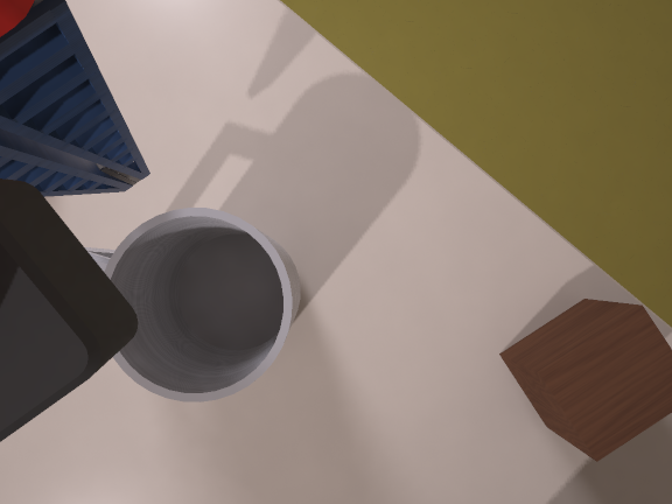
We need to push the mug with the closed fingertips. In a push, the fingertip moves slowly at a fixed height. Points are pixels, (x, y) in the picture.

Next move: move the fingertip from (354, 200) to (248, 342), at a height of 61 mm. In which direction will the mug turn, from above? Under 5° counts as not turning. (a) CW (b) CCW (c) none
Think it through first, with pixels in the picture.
In the picture, it goes mostly down.
The center of mass is at (212, 292). Projected to the push's height, it's at (202, 294).
The push's line passes right of the center of mass.
Pushing down, right of the center of mass, turns it clockwise.
Answer: a
